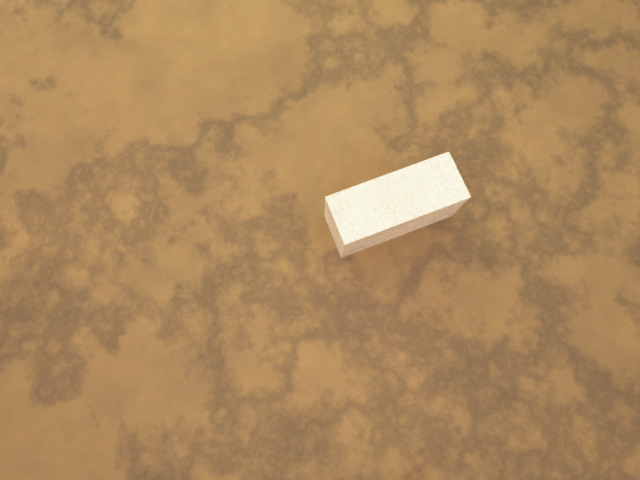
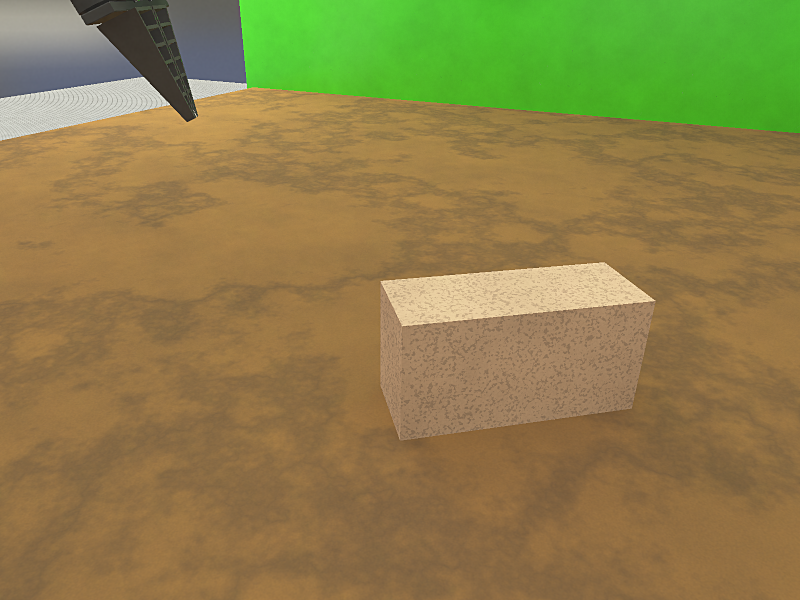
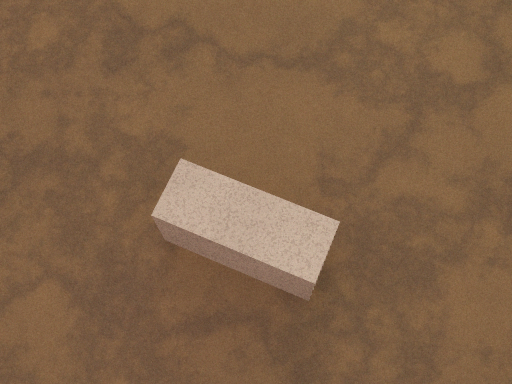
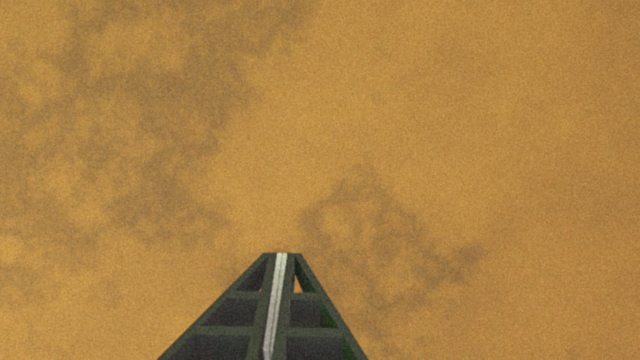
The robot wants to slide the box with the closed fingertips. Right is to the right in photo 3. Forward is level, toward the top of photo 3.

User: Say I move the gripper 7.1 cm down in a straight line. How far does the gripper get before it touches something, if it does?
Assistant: About 5.5 cm
